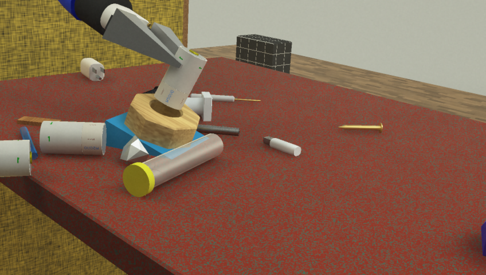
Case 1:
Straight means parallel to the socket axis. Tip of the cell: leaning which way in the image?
Left

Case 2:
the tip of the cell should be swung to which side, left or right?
right

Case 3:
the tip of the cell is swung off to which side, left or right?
left

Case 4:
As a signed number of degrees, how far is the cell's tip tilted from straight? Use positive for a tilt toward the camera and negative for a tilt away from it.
+11°
